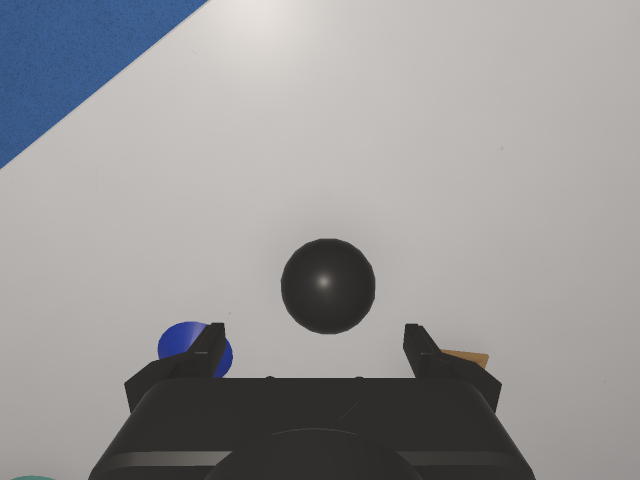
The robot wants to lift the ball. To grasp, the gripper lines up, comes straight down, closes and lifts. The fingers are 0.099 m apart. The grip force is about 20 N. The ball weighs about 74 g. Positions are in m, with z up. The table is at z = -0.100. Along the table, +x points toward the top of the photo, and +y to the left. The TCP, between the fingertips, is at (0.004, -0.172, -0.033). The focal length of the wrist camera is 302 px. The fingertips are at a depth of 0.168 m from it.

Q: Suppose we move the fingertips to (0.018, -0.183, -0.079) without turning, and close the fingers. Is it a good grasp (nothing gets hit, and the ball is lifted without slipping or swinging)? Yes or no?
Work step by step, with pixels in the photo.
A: Open fingertips: (258, 278) and (402, 278)
Their height above the table: 0.021 m
Way in: clear.
The fingers overlap it by 0.041 m from their tips.
Width at the pads: 0.061 m
Once gripped, the pads press on it head-on.
Weight: about 74 g
Center of mass: (328, 285), 0.000 m horizontally from the middle of where it's gripped
The pads can hold that.
Answer: Yes

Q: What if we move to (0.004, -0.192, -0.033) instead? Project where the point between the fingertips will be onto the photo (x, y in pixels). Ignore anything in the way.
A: (351, 335)

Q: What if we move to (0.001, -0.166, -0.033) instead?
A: (304, 341)

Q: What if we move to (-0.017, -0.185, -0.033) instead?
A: (336, 367)

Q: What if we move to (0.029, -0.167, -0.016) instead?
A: (303, 312)

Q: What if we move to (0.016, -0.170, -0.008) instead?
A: (310, 344)

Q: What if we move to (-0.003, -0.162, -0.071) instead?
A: (300, 311)

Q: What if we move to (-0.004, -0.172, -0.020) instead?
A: (315, 364)

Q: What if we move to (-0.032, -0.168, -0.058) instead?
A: (308, 360)
